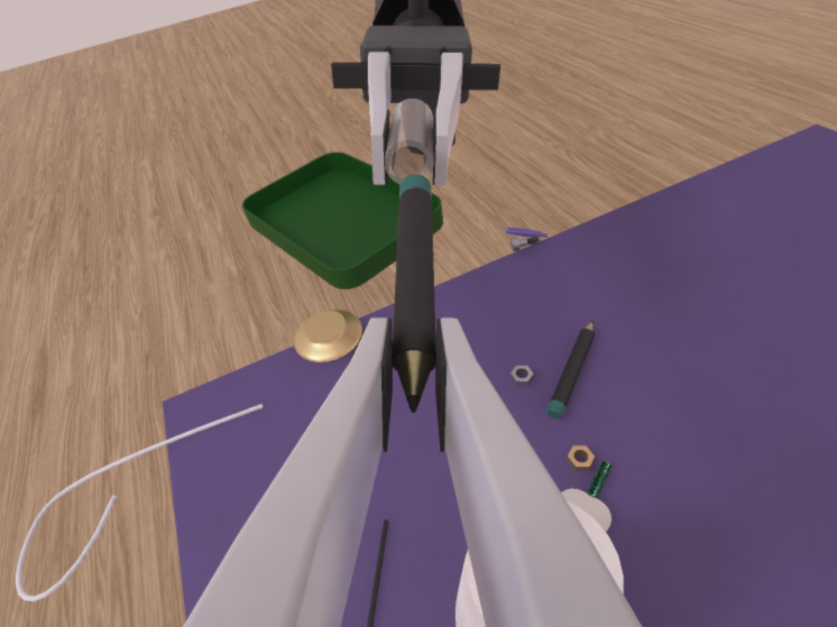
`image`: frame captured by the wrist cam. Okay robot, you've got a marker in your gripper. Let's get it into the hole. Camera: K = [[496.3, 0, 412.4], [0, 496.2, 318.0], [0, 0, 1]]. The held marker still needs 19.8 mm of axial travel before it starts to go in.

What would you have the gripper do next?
Tilt the marker's rear end 5.2° to the near side, pivoting on its leading end. Move the marker 3 mm left. Then guide it straight in.
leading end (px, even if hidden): [415, 186]
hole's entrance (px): [409, 164]
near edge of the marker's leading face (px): [416, 175]
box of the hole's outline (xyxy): [390, 146, 427, 181]
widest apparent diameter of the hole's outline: 37 px
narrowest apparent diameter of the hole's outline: 35 px
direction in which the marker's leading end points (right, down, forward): [0.01, -0.73, 0.68]
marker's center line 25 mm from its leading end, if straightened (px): [414, 218]
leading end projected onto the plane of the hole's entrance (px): [416, 165]
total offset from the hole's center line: 3 mm
